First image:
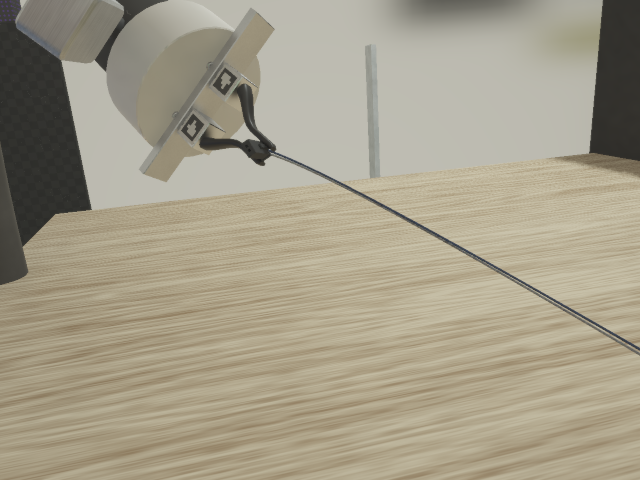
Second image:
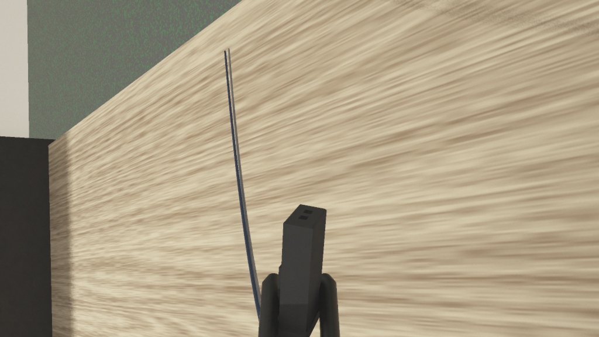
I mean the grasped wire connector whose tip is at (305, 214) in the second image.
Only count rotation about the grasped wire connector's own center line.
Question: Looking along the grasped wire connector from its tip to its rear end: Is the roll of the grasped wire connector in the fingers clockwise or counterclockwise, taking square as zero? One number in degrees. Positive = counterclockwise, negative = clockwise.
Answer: -19
